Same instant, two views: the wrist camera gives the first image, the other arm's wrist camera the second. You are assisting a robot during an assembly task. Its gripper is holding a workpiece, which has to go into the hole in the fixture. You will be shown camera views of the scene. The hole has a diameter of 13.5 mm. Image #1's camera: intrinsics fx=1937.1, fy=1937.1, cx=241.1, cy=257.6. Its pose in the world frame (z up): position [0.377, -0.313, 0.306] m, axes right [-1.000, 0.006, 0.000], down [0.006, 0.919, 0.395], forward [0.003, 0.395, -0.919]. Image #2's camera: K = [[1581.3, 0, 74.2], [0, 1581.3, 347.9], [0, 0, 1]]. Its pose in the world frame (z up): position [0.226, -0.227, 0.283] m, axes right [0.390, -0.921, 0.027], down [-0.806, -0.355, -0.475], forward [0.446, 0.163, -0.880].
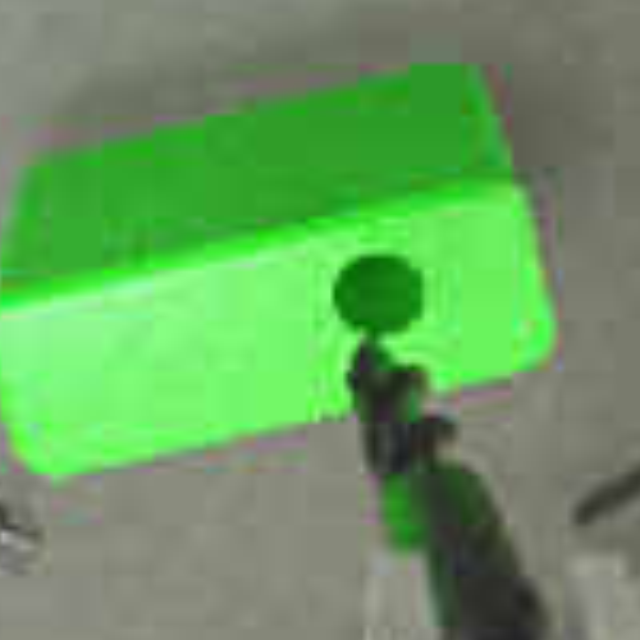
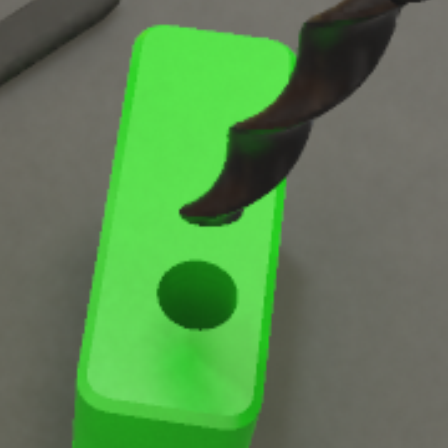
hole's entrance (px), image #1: (379, 295)
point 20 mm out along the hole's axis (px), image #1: (388, 358)
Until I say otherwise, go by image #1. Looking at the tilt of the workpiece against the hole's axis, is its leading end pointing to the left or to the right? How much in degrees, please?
left, 3 degrees
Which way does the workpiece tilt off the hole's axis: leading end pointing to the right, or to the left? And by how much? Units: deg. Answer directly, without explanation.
left, 3 degrees
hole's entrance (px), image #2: (197, 294)
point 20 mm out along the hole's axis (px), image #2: (209, 229)
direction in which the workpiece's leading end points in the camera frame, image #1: [-0.01, -0.15, 0.99]
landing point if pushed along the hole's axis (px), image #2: (196, 289)
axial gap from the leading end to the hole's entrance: 23 mm
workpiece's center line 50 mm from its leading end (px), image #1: (421, 470)
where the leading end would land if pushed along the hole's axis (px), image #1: (372, 298)
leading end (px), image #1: (384, 372)
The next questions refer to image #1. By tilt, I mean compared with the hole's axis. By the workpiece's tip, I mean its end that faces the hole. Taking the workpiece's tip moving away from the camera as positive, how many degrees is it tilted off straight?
15°
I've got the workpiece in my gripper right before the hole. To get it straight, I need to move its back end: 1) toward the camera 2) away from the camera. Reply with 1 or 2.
2
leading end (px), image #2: (211, 212)
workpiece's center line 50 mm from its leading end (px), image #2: (345, 37)
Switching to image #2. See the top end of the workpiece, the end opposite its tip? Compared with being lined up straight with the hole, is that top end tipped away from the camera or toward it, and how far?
Toward the camera, 4 degrees.
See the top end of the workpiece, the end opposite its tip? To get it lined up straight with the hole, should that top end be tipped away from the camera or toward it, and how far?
Away from the camera, 4 degrees.
